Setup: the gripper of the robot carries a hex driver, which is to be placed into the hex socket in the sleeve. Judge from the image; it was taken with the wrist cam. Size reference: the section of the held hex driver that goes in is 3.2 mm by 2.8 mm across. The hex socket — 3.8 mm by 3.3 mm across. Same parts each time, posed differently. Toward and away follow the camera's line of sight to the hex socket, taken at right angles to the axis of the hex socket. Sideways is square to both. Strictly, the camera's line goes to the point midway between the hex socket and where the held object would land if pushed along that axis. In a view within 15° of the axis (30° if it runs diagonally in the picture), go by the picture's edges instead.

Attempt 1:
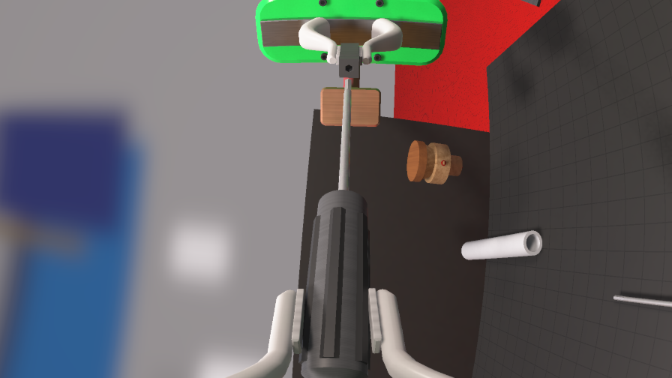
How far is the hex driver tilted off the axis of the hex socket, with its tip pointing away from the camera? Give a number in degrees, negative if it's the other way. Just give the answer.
-3
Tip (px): (348,81)
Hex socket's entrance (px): (349,68)
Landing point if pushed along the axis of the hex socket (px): (348,72)

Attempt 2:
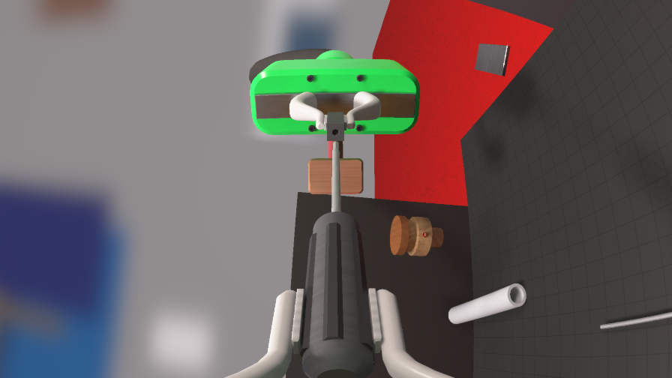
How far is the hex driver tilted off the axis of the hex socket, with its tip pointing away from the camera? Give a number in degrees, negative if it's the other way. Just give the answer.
0
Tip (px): (335,143)
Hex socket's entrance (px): (335,132)
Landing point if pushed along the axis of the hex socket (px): (335,132)

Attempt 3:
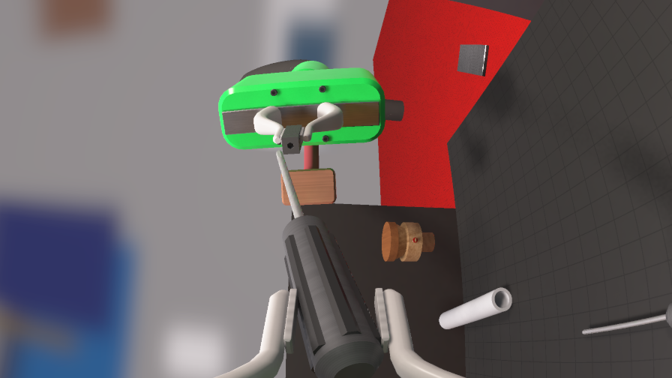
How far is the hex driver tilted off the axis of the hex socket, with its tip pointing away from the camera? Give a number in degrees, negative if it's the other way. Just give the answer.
6
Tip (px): (279,152)
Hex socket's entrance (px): (290,145)
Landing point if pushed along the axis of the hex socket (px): (284,139)

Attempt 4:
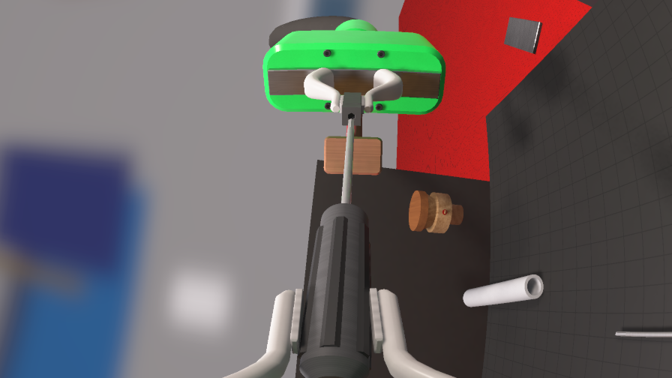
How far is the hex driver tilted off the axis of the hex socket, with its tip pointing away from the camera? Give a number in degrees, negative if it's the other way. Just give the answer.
0
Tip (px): (351,121)
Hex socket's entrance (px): (351,116)
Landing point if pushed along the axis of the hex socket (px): (351,116)

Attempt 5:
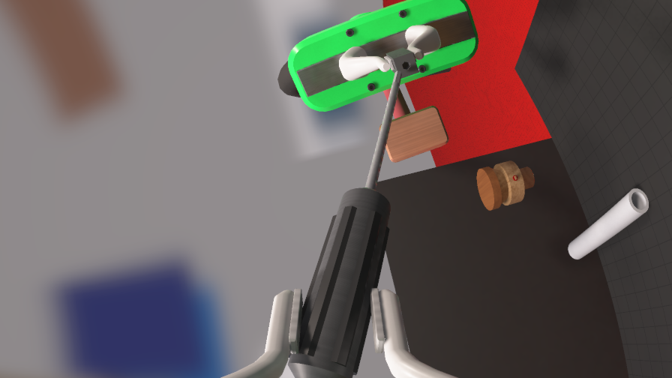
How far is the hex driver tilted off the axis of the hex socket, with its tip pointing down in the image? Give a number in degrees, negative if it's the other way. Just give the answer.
-21
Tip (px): (398,73)
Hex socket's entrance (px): (406,65)
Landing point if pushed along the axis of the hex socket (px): (397,72)

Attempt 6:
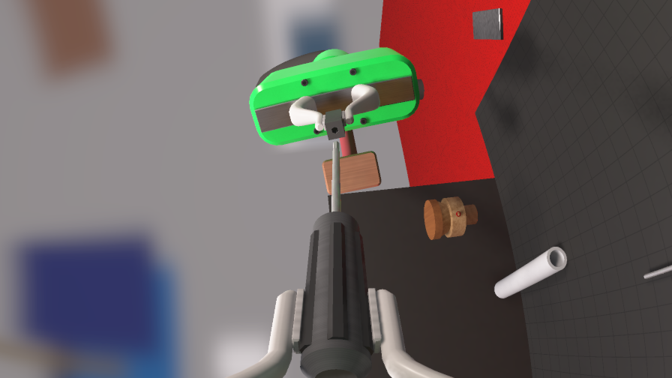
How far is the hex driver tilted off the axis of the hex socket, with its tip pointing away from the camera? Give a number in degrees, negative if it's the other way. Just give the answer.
0
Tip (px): (336,143)
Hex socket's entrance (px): (335,130)
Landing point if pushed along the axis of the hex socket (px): (335,131)

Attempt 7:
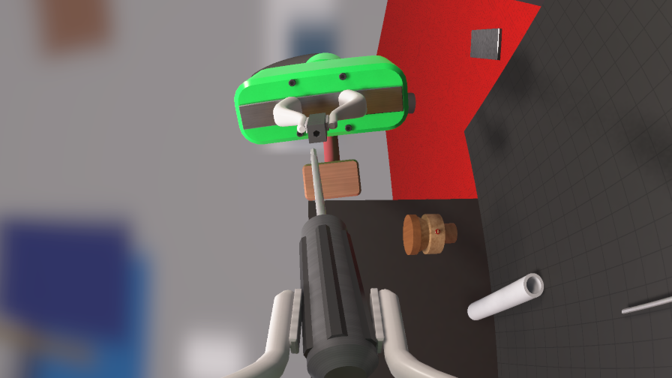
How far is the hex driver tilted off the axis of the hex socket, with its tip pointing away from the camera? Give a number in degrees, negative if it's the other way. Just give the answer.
2
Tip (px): (313,150)
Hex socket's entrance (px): (316,133)
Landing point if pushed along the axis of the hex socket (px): (314,142)

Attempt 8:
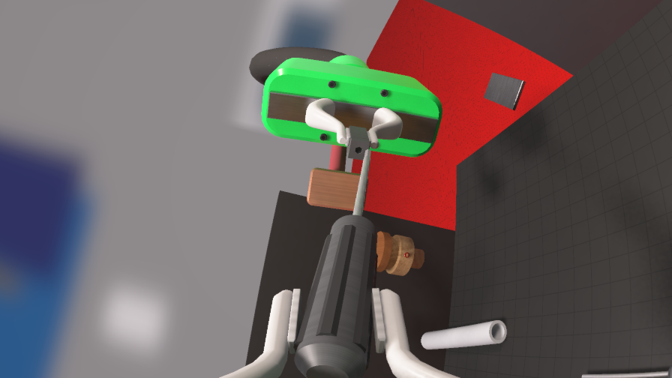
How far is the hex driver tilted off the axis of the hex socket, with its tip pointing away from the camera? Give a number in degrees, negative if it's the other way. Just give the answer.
4
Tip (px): (368,152)
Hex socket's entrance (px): (358,150)
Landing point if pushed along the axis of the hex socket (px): (368,151)
